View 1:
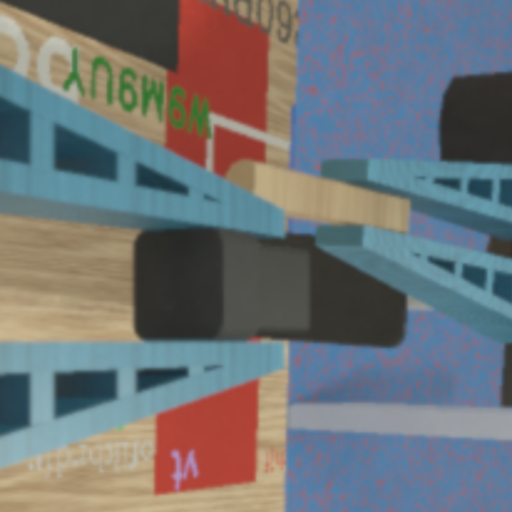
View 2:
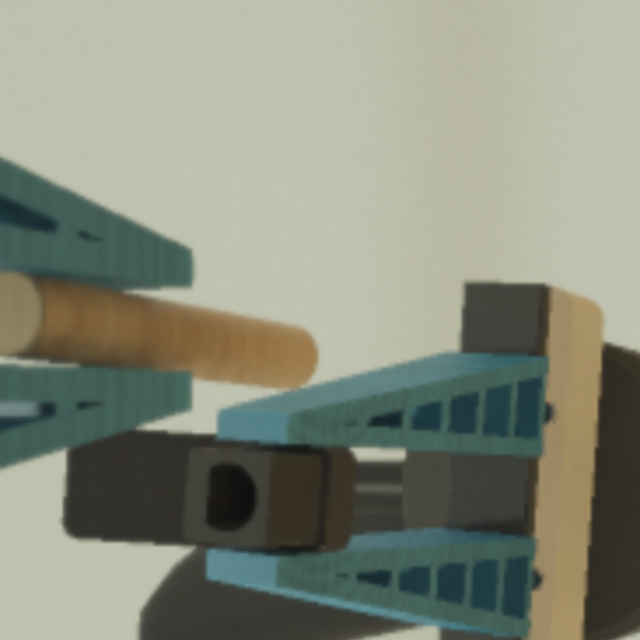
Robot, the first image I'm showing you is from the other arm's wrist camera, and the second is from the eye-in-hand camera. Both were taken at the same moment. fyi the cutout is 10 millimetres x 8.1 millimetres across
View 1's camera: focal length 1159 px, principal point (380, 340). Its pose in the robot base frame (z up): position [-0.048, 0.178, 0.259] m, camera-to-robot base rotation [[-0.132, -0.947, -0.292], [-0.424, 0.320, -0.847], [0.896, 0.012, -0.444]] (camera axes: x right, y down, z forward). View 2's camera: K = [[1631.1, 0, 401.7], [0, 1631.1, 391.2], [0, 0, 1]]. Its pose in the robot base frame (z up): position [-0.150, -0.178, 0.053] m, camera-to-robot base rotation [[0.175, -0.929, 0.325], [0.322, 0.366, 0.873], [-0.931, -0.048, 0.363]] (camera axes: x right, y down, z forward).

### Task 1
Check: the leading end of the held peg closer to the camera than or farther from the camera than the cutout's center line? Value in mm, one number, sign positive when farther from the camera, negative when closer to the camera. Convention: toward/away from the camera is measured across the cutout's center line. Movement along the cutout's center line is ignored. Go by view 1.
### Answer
17

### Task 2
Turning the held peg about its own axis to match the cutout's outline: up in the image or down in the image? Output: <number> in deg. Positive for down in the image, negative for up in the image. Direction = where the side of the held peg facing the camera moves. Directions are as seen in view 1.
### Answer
-3
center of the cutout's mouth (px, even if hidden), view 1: (275, 291)
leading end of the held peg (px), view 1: (242, 184)
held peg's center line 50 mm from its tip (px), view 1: (376, 211)
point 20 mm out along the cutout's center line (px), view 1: (336, 295)
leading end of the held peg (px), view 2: (289, 357)
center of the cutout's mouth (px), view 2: (226, 497)
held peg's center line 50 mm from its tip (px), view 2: (73, 323)
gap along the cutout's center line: 11 mm
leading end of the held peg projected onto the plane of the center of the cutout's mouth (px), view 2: (324, 363)
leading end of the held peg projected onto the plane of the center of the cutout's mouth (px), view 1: (206, 176)

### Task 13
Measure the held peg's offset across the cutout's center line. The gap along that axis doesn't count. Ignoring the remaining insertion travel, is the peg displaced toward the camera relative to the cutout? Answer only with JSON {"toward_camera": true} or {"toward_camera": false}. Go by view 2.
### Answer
{"toward_camera": true}

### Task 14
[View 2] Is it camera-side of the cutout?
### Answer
Yes.

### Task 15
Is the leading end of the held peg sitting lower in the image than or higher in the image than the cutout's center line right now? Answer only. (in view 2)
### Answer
higher

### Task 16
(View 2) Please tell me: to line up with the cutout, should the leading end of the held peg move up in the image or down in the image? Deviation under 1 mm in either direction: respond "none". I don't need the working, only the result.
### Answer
down
